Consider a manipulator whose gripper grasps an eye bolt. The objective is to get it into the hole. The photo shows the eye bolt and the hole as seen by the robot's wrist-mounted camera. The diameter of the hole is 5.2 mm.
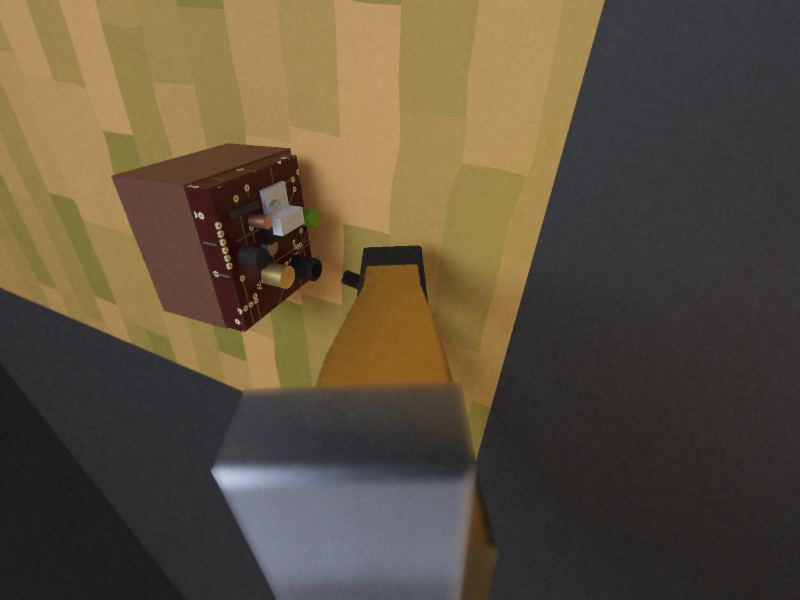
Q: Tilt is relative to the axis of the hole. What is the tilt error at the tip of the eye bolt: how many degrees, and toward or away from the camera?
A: 7° toward the camera

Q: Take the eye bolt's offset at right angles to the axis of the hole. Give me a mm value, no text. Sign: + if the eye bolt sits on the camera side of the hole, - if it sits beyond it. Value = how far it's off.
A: -1.0

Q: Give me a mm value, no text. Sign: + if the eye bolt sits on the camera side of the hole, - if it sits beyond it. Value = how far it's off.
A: -1.0

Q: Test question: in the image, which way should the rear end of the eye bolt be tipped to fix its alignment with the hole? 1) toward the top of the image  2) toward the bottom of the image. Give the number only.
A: 1

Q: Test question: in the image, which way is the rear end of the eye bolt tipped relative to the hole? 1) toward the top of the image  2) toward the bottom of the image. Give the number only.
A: 2
